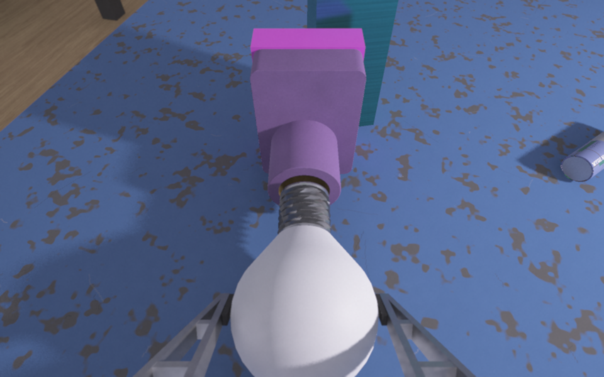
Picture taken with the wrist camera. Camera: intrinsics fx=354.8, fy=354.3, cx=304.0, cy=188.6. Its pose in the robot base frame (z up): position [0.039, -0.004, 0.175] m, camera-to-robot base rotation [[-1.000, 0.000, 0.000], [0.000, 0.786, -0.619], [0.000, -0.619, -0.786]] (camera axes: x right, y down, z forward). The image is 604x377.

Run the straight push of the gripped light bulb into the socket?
Yes. It's lined up and straight, so slide it straight in.
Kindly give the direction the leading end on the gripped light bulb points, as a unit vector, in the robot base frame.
[0.00, -1.00, 0.00]
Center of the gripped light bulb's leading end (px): [304, 196]
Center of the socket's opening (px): [304, 191]
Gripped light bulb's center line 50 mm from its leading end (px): [304, 289]
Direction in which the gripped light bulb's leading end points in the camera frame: [0.00, -0.79, 0.62]
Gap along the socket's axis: 2.7 mm
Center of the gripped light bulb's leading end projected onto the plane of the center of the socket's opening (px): [304, 191]
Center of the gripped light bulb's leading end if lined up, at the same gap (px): [304, 195]
